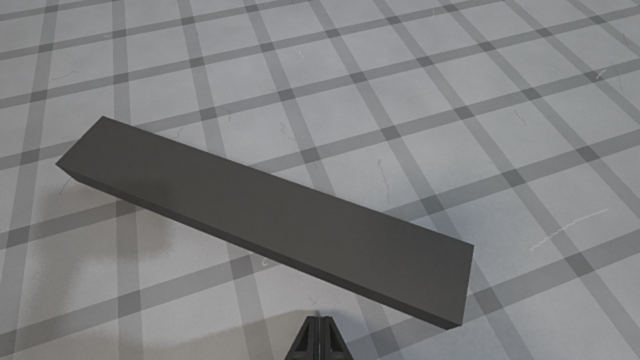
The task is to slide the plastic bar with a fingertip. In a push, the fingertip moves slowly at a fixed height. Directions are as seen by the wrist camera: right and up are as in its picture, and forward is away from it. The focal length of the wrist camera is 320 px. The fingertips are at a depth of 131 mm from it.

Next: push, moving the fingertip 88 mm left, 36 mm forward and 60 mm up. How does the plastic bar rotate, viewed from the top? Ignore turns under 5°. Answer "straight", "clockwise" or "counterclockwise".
clockwise
